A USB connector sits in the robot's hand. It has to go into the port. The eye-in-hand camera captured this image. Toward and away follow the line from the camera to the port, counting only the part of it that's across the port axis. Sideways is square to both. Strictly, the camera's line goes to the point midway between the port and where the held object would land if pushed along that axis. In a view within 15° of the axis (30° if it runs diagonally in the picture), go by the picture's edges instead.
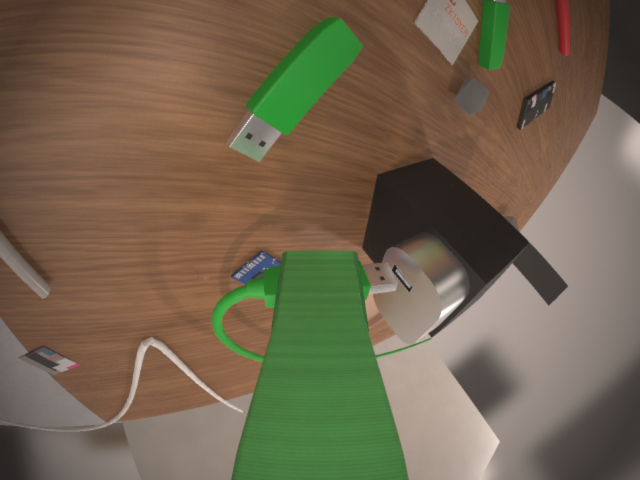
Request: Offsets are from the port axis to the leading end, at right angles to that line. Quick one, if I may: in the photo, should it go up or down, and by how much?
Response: Down, 2.9 mm
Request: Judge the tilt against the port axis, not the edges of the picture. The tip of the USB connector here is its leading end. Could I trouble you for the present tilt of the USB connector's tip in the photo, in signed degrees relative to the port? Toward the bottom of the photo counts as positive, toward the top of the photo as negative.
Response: +19.7°
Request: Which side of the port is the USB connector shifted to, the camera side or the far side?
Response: The camera side, 2.5 mm.
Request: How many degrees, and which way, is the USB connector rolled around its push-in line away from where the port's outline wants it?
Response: 11.0° counterclockwise.
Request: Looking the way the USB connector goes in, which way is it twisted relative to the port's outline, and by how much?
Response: Counterclockwise, 11.0°
